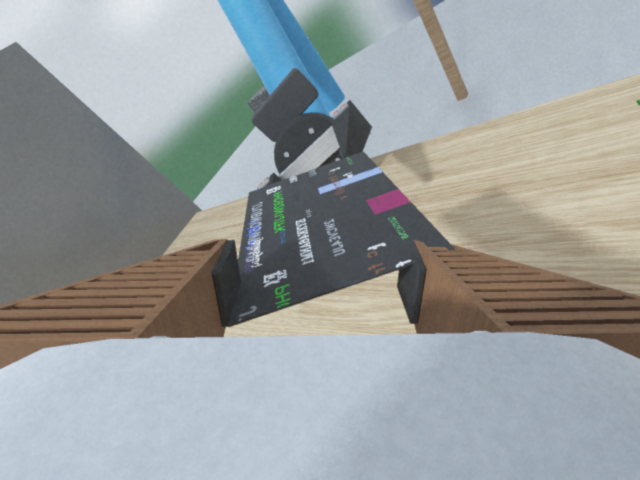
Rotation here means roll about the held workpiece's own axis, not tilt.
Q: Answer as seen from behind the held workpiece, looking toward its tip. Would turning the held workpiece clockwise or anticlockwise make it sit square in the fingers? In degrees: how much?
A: 17° clockwise

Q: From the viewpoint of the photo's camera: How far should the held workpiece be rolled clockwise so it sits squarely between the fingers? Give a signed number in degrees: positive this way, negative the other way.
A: 17

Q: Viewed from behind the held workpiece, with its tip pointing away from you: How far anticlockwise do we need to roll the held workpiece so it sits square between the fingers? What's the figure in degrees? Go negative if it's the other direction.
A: -17
